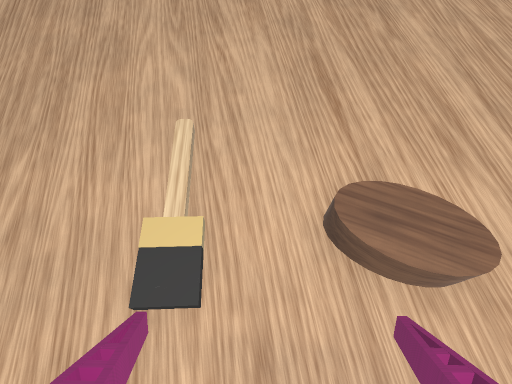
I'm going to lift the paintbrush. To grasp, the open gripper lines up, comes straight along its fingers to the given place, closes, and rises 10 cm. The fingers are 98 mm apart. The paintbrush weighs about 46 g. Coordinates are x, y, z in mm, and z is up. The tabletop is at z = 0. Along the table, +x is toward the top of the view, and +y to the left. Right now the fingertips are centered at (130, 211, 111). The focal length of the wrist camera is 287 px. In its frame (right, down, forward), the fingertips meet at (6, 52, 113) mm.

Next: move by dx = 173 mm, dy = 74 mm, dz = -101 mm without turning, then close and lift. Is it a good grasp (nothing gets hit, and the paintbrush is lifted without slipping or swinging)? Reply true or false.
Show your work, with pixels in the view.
Open fingertips: (135, 141) and (234, 144)
Their height above the table: 10 mm
Way in: clear.
The fingers overlap it by 8 mm from their tips.
Width at the pads: 17 mm
Once gripped, the pads press on it head-on.
Weight: about 46 g
Center of mass: (175, 219)
The pads can hold that.
Answer: true

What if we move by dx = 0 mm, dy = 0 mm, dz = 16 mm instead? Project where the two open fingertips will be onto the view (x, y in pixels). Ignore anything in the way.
(133, 317) and (416, 322)

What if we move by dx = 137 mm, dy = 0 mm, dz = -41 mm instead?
(197, 128) and (327, 132)

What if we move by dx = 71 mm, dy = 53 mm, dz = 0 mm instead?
(67, 170) and (260, 175)
